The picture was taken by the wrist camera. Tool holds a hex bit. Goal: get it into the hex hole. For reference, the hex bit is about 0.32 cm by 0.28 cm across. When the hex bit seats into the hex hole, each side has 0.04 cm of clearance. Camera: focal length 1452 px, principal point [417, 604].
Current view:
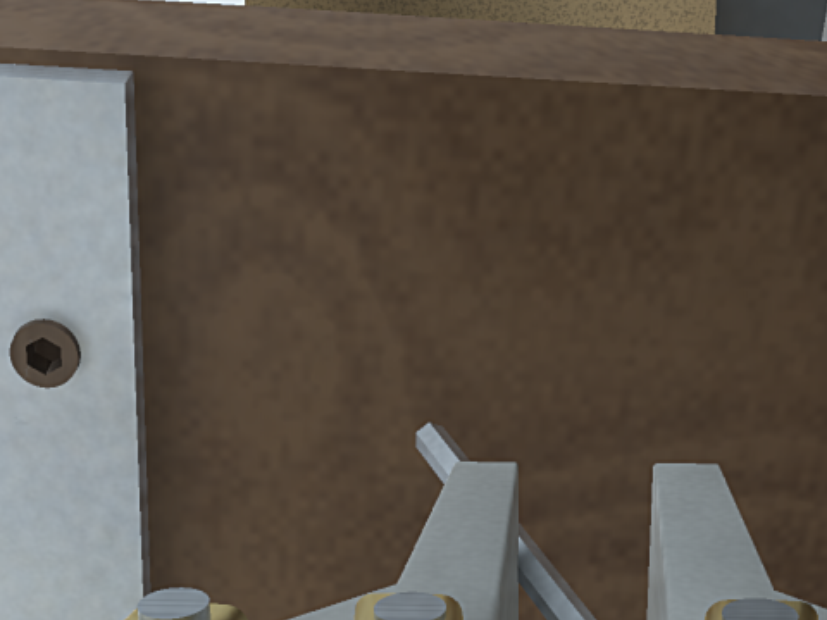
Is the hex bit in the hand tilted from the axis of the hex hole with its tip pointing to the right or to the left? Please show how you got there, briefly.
Tip at [428, 435]
20 mm back along its center line: [520, 553]
If it were straight, that would be at [439, 529]
The difference has a component of 88.6 px to the right
At about 11.42 px/mm, that's 88.6 / 11.42 = 7.8 mm
Its back end leans asin(7.8 / 20) = 23° that way, so its tip points to the left
So: left
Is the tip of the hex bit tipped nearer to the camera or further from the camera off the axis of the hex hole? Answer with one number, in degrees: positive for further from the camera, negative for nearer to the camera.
-5
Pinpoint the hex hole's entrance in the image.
[44, 356]
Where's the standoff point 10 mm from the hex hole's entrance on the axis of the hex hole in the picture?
[24, 393]
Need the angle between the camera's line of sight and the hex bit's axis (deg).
41
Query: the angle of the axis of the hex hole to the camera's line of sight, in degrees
24
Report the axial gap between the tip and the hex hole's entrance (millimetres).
11.6
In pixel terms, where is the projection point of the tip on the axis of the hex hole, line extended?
[21, 399]
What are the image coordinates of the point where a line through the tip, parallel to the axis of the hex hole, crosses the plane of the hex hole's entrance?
[423, 390]
